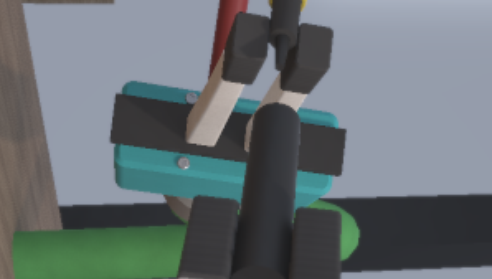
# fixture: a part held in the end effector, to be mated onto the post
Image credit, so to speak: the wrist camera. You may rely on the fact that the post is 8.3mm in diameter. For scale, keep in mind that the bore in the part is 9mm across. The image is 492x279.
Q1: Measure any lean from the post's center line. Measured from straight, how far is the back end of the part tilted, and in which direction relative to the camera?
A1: 11°, toward the camera
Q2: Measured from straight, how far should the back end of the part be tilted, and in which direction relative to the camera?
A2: 11°, away from the camera
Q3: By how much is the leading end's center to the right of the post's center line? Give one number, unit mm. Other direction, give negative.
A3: 1.0
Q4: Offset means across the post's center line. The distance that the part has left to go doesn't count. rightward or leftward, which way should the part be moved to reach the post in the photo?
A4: leftward
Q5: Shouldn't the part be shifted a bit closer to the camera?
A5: No
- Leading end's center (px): [276, 122]
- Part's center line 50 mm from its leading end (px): [260, 265]
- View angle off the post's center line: 42°
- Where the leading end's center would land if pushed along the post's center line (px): [283, 61]
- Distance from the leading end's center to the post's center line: 2.3 mm
